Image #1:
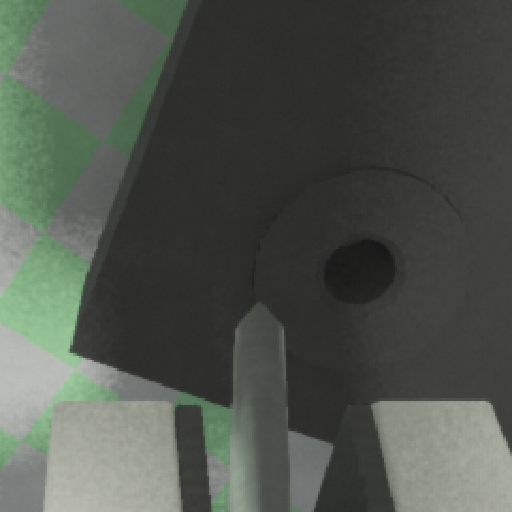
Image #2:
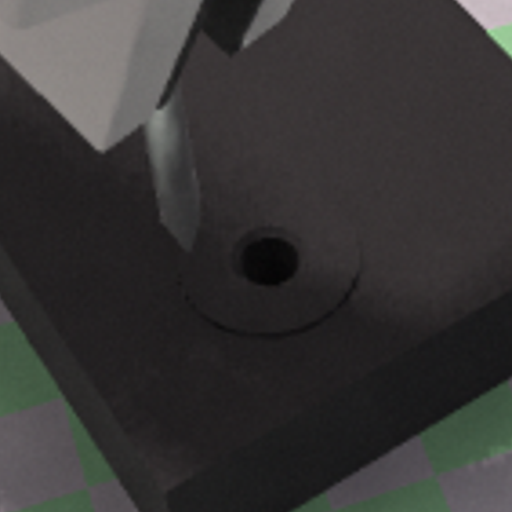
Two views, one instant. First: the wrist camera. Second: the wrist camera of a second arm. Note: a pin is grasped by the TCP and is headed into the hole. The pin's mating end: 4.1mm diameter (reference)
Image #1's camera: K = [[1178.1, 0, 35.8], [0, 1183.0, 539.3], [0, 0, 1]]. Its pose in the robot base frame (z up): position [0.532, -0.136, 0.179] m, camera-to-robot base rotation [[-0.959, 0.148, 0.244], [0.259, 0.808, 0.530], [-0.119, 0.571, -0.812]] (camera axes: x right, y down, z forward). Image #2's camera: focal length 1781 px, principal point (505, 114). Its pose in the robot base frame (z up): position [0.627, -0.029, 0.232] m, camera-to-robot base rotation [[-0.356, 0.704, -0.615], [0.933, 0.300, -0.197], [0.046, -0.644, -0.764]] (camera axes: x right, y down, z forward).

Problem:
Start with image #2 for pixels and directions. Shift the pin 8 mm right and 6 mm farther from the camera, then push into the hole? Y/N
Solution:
Yes. It's already straight, so go ahead.

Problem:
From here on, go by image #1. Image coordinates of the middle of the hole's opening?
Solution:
(360, 275)

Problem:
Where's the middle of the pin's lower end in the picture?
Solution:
(259, 305)

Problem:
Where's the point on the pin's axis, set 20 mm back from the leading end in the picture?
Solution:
(259, 416)

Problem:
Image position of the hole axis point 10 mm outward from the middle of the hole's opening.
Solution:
(372, 319)

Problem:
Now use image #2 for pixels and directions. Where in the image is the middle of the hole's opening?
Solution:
(269, 256)

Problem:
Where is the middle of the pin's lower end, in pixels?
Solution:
(188, 249)

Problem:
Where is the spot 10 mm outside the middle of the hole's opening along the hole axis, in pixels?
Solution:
(263, 202)

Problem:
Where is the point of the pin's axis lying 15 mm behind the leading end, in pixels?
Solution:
(171, 162)

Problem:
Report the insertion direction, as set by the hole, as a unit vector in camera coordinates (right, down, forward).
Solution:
[-0.05, 0.64, 0.76]

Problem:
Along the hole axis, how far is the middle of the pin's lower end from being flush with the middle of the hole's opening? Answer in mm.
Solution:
11 mm

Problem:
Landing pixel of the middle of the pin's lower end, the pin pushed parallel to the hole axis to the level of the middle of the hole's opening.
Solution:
(197, 310)

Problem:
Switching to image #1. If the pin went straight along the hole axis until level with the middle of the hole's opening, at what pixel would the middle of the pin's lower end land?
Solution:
(255, 257)

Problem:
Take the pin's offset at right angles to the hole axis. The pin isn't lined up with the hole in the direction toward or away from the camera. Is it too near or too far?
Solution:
Too near

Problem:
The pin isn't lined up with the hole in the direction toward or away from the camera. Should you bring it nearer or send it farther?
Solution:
Farther

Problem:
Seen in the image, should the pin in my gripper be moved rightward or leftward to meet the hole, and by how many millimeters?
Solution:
Rightward, 9 mm

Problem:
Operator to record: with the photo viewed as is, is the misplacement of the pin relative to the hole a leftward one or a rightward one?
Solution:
Leftward
